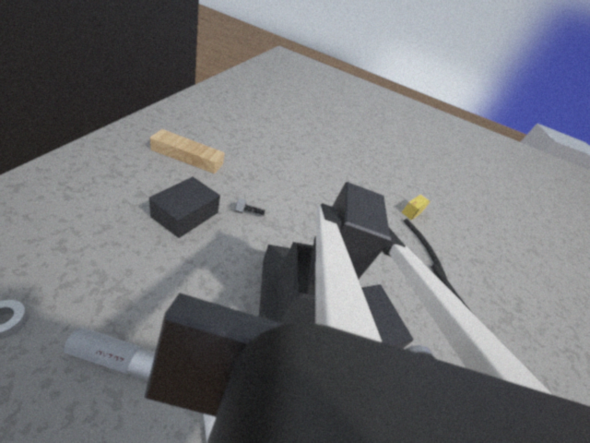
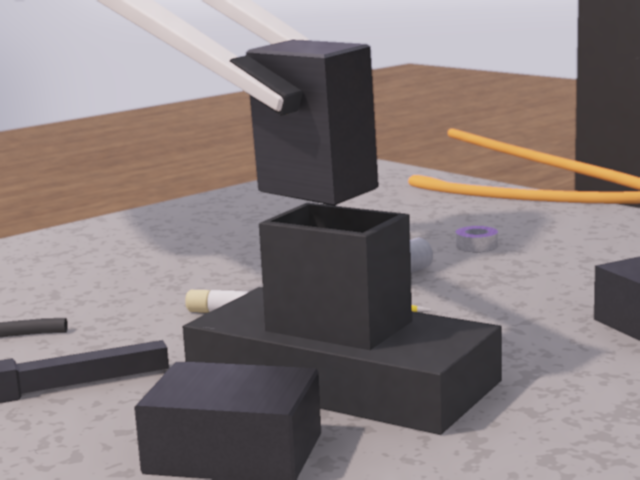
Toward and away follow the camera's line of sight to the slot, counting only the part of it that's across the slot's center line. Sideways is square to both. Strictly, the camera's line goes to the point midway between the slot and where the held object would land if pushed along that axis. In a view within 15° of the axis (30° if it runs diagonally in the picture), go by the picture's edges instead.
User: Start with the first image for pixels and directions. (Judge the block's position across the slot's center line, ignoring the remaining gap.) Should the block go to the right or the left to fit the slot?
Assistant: It should go to the left.
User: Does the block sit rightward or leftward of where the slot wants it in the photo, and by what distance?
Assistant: Rightward, 5 mm
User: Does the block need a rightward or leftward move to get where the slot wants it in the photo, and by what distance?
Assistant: Leftward, 5 mm
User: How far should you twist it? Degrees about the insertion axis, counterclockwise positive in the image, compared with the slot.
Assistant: +10
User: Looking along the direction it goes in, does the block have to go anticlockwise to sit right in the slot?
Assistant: Yes
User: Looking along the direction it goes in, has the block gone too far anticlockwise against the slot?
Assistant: No
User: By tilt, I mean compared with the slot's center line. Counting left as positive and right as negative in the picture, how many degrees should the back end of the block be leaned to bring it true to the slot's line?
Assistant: 2°
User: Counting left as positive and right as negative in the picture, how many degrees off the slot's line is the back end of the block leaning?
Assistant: -2°
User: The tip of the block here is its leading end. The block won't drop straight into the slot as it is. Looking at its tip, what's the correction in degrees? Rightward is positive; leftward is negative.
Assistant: +2°
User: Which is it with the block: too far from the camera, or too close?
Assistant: Too close to the camera, 2 mm.
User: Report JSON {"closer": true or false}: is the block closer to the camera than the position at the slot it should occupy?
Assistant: {"closer": true}
